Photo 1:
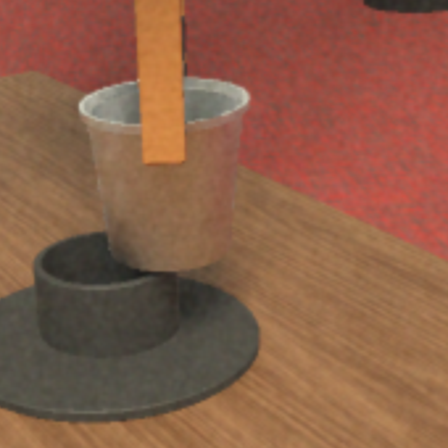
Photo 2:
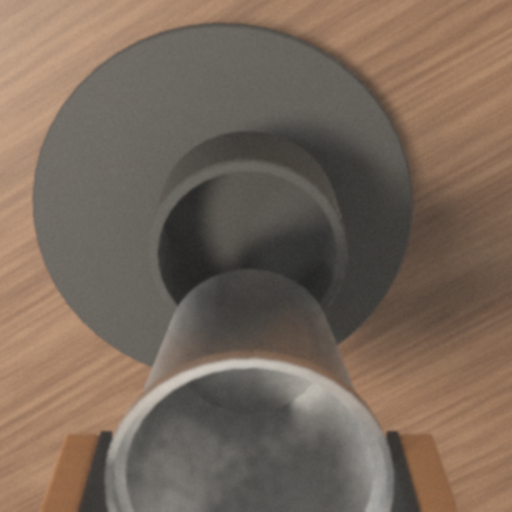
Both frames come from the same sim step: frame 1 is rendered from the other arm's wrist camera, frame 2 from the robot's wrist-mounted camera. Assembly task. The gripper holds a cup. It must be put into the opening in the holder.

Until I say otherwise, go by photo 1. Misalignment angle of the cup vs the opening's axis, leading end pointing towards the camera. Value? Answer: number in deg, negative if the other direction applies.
0.0

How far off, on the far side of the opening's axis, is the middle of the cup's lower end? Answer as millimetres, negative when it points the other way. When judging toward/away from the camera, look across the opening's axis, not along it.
-0.8
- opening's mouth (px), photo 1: (104, 257)
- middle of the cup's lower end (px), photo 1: (170, 247)
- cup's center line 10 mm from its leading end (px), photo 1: (168, 208)
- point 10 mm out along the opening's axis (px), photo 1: (102, 219)
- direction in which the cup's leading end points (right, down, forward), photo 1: [0.08, 0.90, 0.44]
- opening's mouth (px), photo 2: (247, 256)
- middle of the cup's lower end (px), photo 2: (249, 343)
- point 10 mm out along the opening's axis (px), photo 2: (247, 281)
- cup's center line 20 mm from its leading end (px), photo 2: (249, 412)
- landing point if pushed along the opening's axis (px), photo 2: (249, 337)
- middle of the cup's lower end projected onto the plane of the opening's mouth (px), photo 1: (170, 254)
